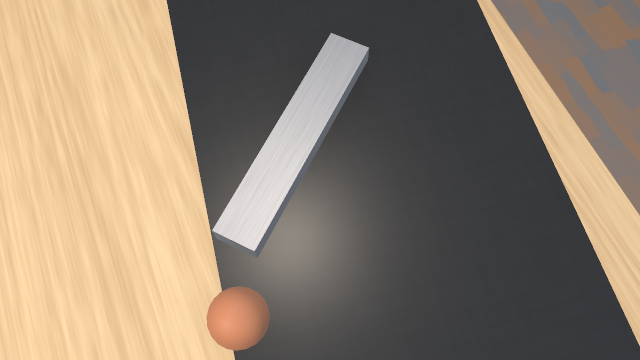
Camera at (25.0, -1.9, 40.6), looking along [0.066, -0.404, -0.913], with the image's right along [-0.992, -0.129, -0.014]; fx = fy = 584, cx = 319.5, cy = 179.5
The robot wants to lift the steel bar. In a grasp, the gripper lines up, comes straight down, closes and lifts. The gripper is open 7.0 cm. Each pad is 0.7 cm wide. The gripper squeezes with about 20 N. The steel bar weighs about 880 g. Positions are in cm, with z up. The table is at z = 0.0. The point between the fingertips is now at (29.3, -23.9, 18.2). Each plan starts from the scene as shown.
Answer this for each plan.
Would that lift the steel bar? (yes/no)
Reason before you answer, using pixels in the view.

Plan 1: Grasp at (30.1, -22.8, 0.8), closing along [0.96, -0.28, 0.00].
Open fingertips: (255, 123) and (337, 154)
Their height above the table: 0.8 cm
Way in: clear.
The fingers overlap it by 1.0 cm from their tips.
Width at the pads: 3.4 cm
Once gripped, the pads press on it head-on.
Weight: about 880 g
Center of mass: (296, 138), 0.1 cm horizontally from the middle of where it's gripped
The pads can hold that.
Answer: yes

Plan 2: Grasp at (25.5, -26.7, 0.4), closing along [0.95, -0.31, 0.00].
Open fingertips: (321, 87) and (400, 119)
Their height above the table: 0.4 cm
Way in: a finger hits the steel bar at (318, 82).
Answer: no
